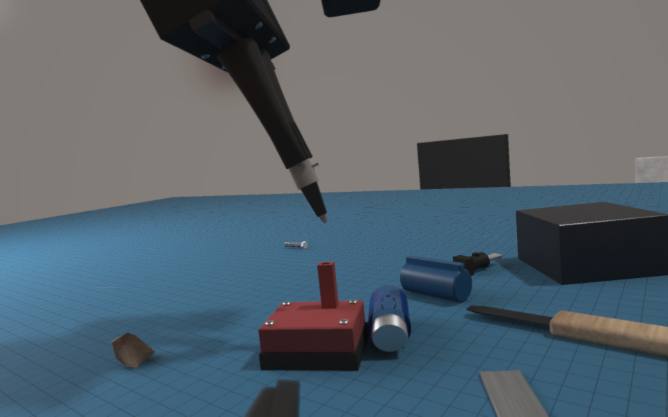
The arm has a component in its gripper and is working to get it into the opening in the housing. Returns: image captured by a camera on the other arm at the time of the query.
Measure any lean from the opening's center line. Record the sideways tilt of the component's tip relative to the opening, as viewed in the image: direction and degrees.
Right, 19°

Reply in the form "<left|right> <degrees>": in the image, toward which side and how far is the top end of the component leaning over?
left 19

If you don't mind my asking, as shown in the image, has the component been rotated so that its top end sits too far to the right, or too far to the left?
Its top end sits 19° too far to the left.

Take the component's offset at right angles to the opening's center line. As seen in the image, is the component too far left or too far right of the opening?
Too far right

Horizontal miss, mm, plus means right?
2.8 mm

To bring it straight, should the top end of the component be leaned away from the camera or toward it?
Lean it 7 degrees toward the camera.

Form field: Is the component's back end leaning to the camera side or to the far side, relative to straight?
The back end leans 7° to the far side.

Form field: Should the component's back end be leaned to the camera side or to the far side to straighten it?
The back end should be leaned 7° to the camera side.
